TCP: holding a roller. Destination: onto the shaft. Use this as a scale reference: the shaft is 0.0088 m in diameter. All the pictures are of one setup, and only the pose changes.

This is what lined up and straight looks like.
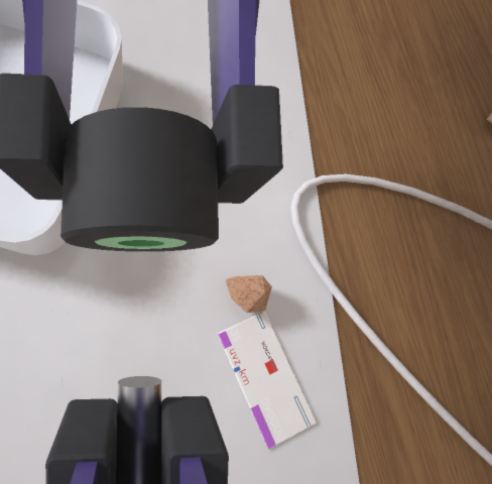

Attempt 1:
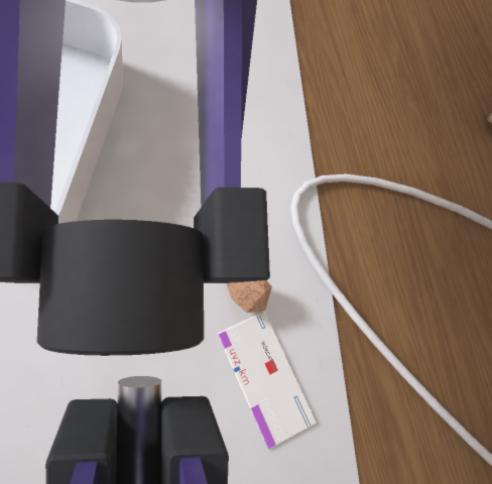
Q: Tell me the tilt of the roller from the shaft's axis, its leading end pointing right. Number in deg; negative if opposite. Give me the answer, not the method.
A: 0
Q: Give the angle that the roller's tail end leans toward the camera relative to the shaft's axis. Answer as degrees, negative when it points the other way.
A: 0
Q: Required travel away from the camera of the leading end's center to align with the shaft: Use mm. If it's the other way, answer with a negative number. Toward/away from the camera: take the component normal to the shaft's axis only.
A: 0.3
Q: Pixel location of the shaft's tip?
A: (139, 381)

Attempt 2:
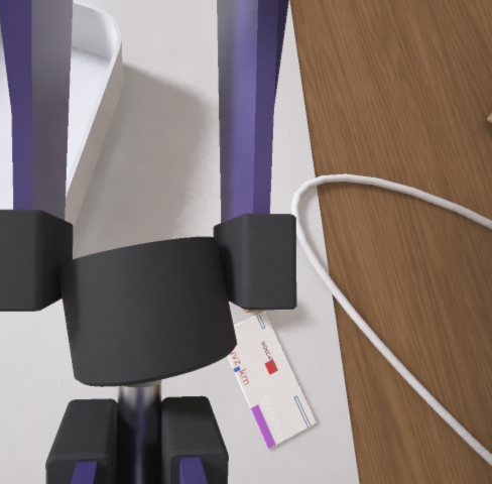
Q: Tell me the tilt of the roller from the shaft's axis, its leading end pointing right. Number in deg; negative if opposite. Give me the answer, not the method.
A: 11
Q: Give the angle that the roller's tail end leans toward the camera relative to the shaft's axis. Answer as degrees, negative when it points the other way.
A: 1
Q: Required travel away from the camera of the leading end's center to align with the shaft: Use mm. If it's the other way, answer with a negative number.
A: 0.3
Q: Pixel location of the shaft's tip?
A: (139, 381)

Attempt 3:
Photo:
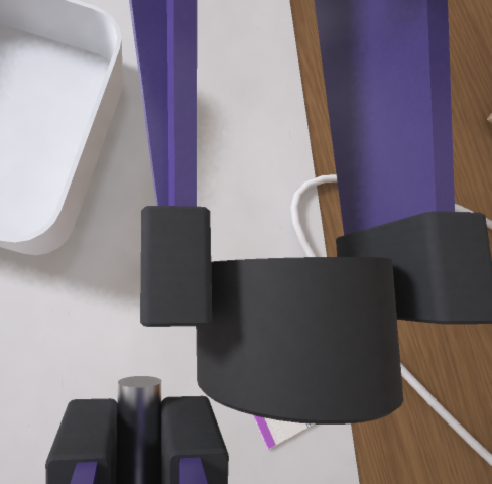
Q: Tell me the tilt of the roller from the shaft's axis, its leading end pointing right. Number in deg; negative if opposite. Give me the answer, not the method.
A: 0
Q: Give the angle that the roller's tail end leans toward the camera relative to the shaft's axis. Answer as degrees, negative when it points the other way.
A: 2
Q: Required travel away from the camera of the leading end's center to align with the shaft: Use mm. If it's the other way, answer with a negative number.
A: 6.1
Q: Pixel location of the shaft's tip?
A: (139, 381)

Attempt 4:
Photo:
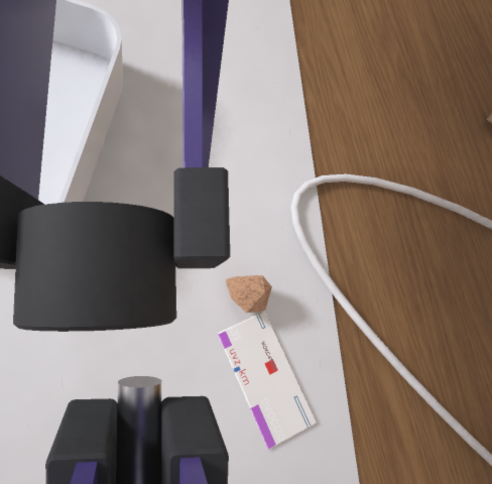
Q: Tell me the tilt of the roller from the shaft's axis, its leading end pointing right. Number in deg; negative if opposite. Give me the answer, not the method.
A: 1
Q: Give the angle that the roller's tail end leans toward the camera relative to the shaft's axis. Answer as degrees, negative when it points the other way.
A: -1
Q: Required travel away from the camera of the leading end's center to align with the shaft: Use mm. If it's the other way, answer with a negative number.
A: -2.5
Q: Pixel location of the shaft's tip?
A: (139, 381)

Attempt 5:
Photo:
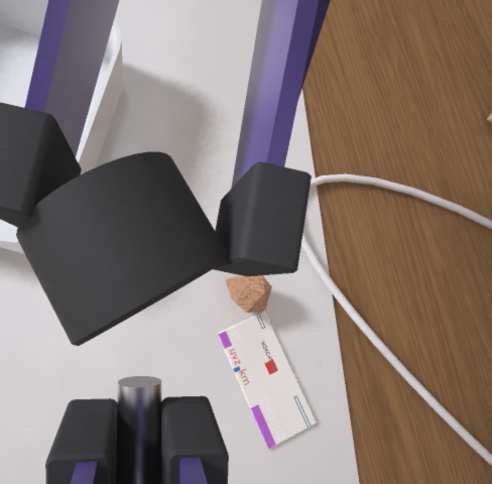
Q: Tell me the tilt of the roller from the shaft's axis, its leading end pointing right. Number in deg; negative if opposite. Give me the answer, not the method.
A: 29
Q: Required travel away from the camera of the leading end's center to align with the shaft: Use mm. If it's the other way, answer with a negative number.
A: 7.1
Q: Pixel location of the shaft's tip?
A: (139, 381)
